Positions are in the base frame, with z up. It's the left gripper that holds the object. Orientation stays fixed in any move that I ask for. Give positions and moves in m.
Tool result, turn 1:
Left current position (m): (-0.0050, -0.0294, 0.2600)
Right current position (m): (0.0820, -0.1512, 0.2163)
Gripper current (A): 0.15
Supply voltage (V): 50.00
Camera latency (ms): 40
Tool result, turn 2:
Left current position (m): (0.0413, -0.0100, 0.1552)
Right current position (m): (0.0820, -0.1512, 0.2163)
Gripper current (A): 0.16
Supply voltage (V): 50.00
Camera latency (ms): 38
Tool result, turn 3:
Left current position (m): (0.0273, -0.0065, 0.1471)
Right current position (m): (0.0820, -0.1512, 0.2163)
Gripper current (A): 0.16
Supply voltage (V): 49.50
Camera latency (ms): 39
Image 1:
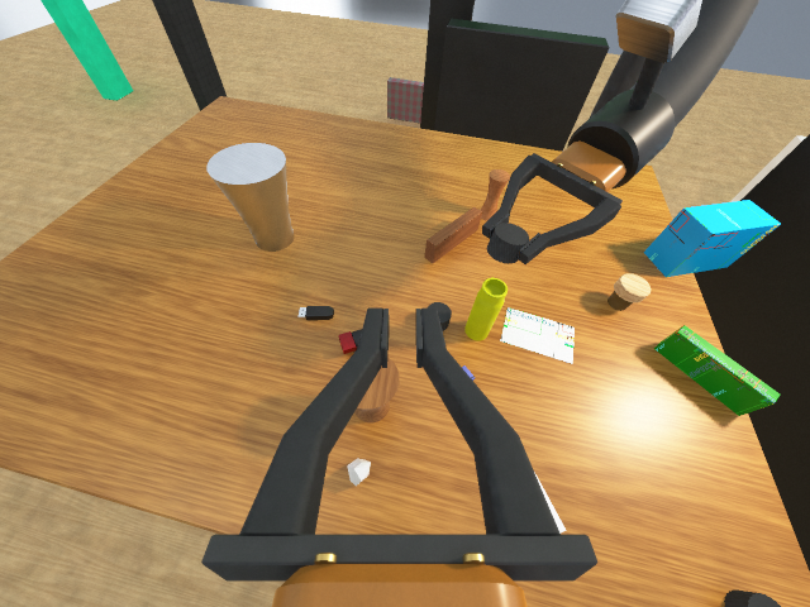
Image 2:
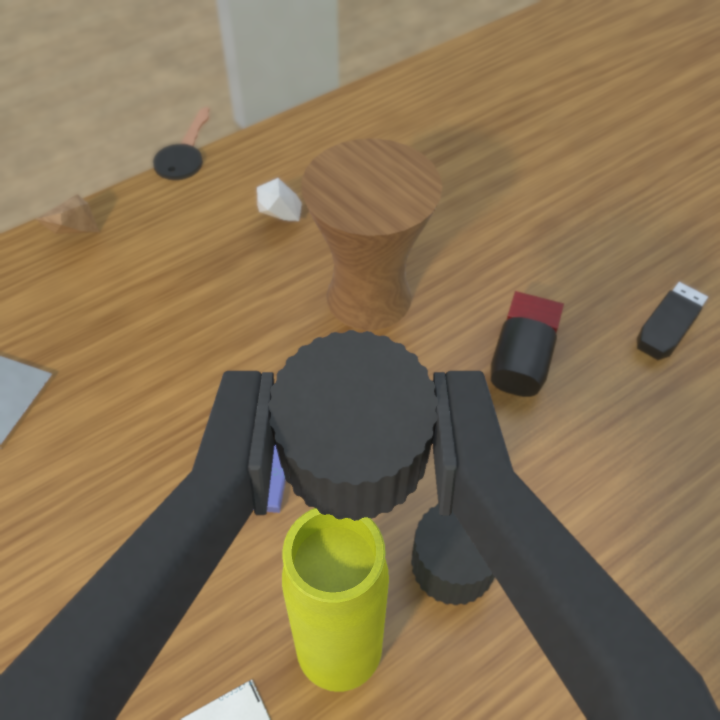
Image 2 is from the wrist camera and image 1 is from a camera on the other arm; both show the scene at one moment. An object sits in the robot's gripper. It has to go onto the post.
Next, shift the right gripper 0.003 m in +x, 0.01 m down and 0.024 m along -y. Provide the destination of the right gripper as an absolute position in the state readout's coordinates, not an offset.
(0.0850, -0.1752, 0.2063)
